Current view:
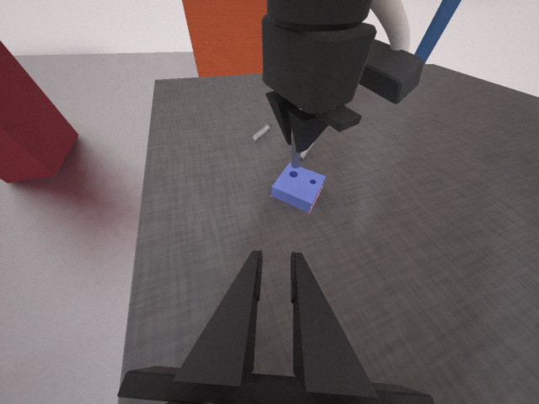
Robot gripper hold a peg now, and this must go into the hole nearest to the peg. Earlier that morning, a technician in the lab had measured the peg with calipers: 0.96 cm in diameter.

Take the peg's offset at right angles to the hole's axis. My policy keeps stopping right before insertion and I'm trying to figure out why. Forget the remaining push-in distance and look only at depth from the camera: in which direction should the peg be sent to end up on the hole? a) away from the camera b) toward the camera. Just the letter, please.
a
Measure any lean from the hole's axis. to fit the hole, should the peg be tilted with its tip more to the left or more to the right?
left
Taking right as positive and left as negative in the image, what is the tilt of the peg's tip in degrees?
5.7°
